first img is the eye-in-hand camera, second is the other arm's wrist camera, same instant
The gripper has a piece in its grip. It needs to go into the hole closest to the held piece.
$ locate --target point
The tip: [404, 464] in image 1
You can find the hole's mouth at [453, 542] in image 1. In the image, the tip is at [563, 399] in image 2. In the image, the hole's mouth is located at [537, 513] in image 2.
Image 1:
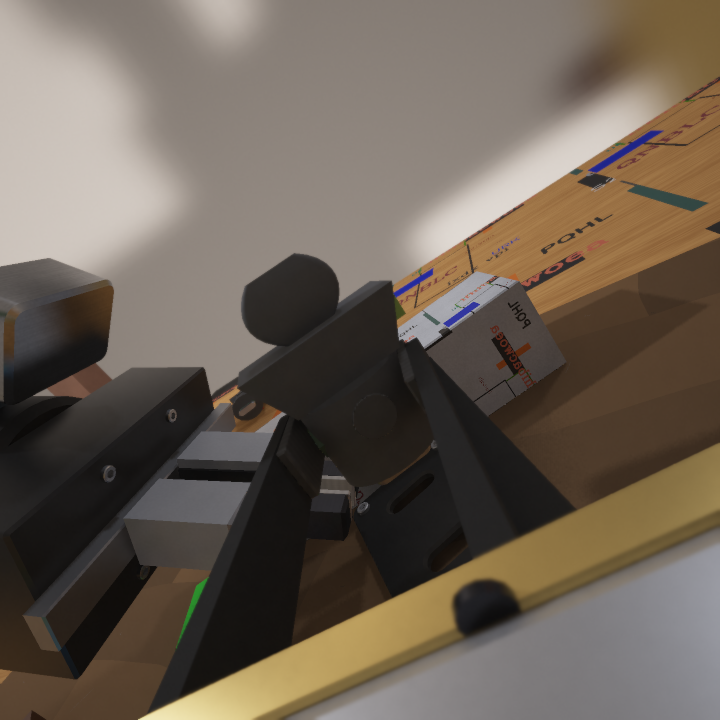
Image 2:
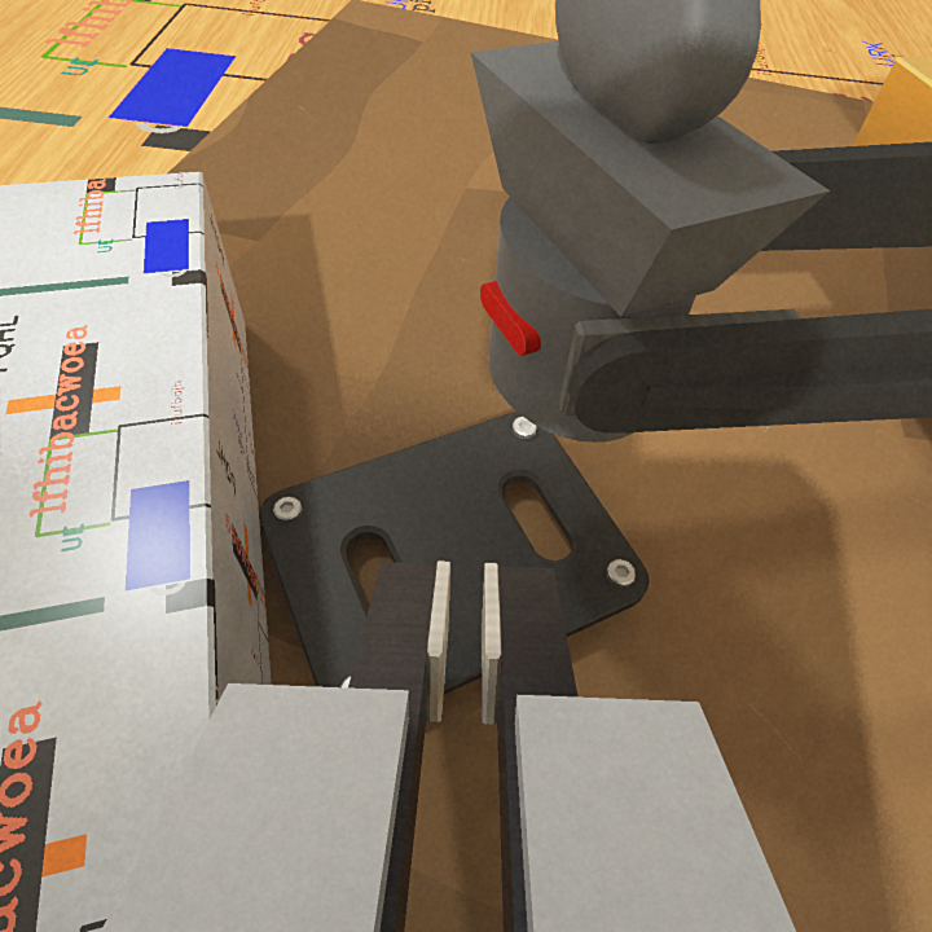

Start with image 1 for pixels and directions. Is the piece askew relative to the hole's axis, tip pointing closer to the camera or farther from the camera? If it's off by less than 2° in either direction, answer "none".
none
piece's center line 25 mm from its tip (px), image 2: [593, 264]
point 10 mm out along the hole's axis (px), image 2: [545, 485]
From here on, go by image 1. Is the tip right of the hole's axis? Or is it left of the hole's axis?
right
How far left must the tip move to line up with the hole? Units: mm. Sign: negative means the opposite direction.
2.9
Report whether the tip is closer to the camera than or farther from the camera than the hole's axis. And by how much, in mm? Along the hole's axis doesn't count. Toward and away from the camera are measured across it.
1.0 mm closer
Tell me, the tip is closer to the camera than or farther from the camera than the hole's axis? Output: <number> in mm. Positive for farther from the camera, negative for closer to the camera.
-1.0
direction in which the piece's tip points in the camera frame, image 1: [0.54, 0.80, 0.28]
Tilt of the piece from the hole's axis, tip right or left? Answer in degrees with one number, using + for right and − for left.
-3
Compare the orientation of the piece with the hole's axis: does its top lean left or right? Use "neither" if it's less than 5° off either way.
neither
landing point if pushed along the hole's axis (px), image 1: [462, 537]
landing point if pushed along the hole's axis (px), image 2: [535, 500]
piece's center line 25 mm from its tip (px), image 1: [353, 390]
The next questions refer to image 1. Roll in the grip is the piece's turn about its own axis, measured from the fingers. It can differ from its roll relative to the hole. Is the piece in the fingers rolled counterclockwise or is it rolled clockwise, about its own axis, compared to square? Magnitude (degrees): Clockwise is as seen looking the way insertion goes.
17° counterclockwise
